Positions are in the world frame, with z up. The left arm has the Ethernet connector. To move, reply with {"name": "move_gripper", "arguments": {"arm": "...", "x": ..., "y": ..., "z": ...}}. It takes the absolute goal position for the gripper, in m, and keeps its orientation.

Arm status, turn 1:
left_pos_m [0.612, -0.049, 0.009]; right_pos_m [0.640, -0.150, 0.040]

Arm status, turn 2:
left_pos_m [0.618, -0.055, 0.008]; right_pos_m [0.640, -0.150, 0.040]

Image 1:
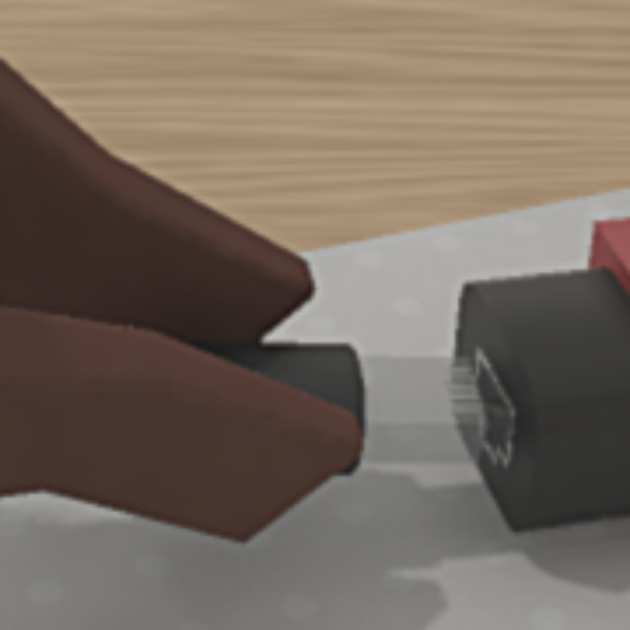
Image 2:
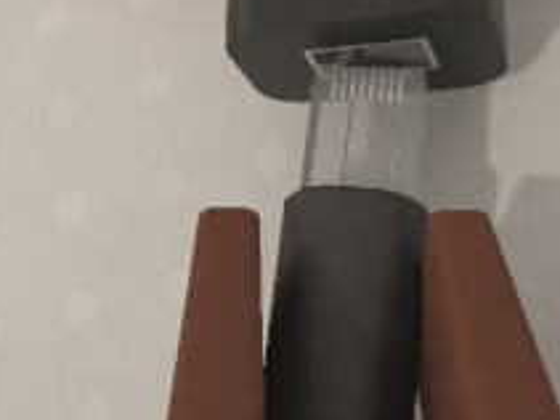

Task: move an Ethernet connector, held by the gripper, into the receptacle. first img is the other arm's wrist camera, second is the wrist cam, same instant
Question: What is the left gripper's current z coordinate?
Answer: 0.008 m

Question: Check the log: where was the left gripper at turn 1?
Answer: [0.612, -0.049, 0.009]
